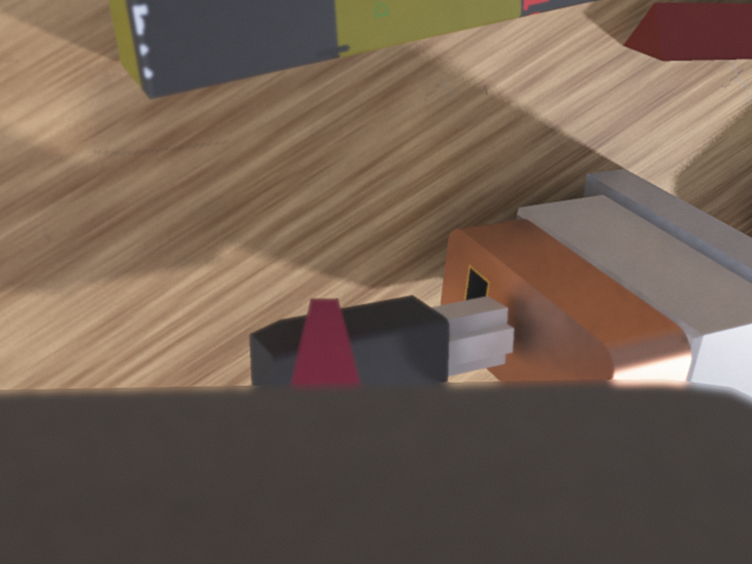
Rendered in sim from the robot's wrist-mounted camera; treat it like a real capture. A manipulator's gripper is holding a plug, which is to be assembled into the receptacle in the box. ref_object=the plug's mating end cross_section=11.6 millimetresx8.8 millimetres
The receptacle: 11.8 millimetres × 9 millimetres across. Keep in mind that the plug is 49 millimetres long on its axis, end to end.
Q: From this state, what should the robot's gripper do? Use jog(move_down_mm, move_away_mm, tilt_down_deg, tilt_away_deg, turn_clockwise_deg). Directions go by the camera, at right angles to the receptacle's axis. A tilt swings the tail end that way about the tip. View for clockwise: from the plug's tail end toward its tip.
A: jog(-6.6, 9.5, 0, 0, 9)
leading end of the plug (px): [497, 329]
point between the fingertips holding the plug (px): [325, 362]
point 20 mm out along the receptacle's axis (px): [389, 316]
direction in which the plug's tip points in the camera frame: [0.91, -0.14, 0.39]
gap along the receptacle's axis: 2 mm
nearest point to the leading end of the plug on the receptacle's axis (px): [465, 302]
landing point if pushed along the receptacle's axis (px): [507, 327]
